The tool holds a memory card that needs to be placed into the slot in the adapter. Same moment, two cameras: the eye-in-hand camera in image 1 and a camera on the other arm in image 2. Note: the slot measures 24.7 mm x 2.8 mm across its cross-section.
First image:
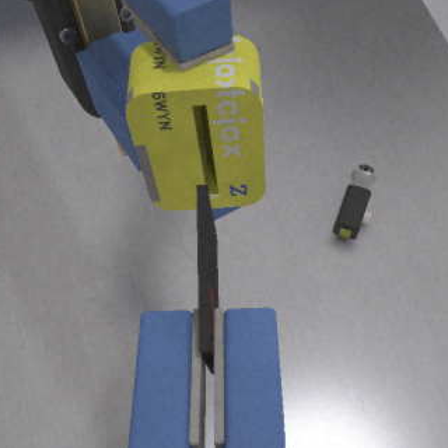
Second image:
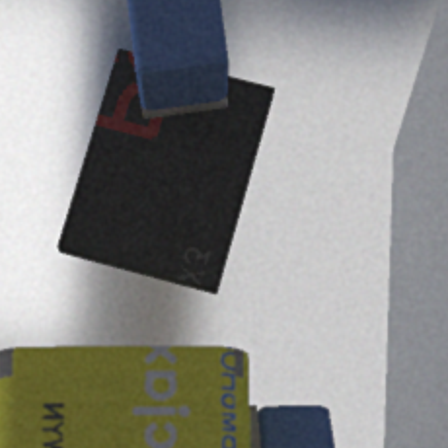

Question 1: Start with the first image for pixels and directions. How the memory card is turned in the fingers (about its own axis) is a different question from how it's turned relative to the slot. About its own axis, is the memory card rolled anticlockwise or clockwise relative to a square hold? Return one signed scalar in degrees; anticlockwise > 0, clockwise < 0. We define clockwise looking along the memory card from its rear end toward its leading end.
1
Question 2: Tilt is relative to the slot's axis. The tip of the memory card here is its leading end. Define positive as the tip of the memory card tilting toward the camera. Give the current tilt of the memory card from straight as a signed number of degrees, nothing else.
16
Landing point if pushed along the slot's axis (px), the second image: [137, 372]
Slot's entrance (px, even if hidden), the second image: [122, 373]
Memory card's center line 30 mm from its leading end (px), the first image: [210, 354]
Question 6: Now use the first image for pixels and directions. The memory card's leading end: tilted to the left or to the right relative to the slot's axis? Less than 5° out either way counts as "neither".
neither
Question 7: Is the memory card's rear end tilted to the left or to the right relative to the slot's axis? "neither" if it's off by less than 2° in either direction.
neither
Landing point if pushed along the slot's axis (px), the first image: [207, 161]
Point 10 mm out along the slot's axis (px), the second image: [123, 304]
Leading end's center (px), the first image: [207, 212]
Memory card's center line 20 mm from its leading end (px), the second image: [174, 145]
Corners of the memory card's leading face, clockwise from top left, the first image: [196, 184], [207, 184], [217, 236], [208, 236]
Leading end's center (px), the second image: [137, 271]
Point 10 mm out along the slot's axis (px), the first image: [206, 188]
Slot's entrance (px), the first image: [206, 154]
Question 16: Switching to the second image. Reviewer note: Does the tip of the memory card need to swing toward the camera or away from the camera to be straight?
The tip needs to swing 2° toward the camera.
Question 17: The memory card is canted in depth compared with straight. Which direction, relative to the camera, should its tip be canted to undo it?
Toward the camera
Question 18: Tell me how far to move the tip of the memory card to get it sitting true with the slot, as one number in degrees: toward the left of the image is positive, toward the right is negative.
-16°
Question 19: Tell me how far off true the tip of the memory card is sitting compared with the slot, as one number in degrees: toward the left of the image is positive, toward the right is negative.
16°
